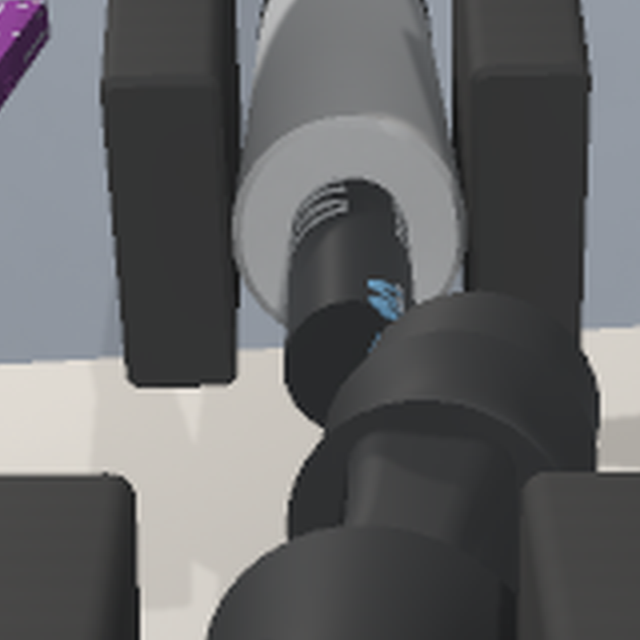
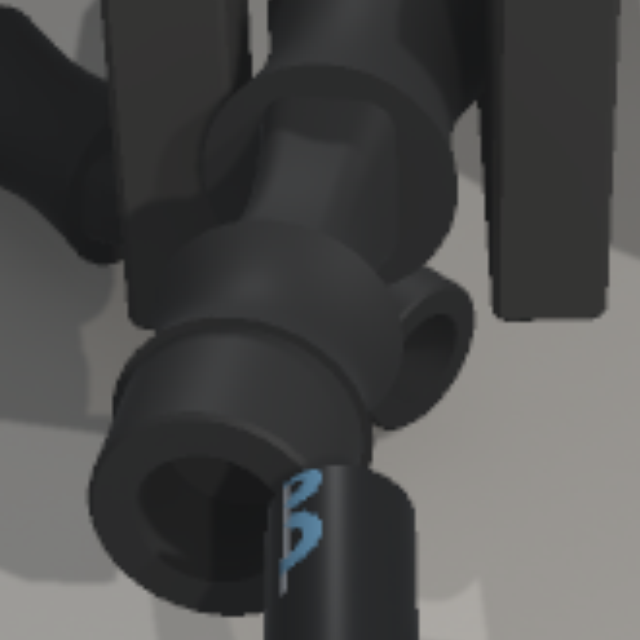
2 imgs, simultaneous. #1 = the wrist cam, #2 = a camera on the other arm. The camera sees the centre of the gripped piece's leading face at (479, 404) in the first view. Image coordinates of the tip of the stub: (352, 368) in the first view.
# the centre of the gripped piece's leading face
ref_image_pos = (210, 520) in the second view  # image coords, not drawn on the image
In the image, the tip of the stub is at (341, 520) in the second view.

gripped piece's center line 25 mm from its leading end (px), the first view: (408, 600)
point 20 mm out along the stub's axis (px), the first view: (355, 476)
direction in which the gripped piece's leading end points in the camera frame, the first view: [0.18, -0.40, 0.90]
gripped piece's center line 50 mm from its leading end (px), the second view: (374, 55)
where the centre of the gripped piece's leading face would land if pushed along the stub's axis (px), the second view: (209, 545)
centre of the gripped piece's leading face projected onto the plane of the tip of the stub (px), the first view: (477, 395)
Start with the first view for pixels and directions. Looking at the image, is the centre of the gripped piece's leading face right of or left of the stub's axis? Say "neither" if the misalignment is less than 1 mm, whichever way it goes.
right
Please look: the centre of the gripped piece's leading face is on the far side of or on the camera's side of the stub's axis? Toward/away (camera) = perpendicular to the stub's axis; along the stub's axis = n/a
far side
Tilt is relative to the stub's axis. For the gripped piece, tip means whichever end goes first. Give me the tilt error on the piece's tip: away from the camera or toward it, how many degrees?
Toward the camera, 4.8°
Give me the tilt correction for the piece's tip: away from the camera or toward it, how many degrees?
Away from the camera, 4.8°
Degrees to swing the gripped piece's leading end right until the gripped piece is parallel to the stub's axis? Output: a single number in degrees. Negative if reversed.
-10.7
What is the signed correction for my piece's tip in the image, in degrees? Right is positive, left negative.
-10.7°
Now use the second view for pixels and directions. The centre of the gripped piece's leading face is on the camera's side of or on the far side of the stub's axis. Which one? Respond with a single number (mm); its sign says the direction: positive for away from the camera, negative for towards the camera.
2.0
